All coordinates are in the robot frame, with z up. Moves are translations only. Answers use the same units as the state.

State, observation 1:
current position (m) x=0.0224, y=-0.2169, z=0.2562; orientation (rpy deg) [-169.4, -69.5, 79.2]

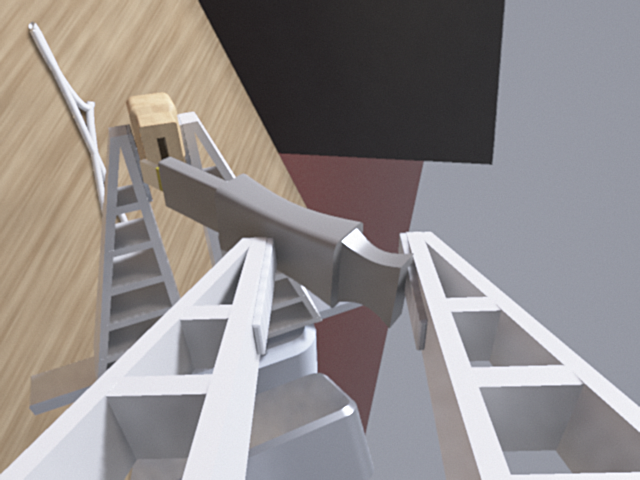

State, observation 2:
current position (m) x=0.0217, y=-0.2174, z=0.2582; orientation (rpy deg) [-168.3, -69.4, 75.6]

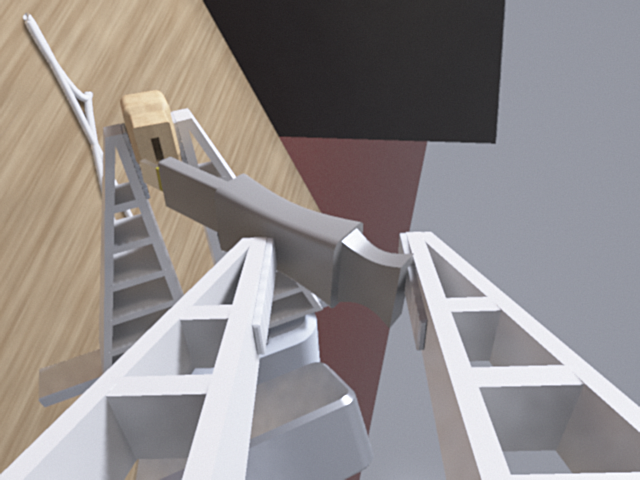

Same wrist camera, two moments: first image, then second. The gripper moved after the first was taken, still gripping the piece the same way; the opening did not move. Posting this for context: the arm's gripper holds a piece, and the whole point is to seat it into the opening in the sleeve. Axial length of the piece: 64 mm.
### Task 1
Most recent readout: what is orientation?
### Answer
[-168.3, -69.4, 75.6]
